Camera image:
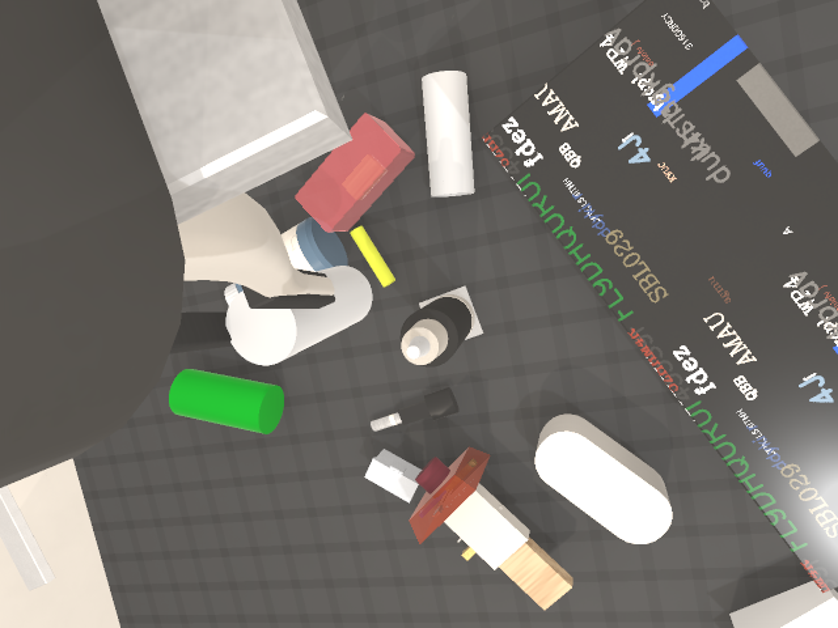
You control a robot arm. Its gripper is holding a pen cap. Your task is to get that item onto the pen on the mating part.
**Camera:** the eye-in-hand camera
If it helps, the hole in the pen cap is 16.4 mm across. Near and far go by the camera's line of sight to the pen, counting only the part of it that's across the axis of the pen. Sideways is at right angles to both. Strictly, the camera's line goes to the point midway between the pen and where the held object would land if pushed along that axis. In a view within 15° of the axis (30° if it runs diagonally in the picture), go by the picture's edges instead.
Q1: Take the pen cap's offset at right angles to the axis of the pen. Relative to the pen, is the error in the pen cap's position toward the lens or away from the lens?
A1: Away from the lens
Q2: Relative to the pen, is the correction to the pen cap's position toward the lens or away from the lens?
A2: Toward the lens
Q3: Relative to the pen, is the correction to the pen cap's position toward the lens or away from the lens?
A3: Toward the lens
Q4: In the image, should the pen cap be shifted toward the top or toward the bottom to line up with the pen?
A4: Toward the bottom
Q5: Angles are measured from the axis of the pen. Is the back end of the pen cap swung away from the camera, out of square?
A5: Yes
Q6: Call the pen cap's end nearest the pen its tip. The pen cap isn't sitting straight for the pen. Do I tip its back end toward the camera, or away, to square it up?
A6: Toward
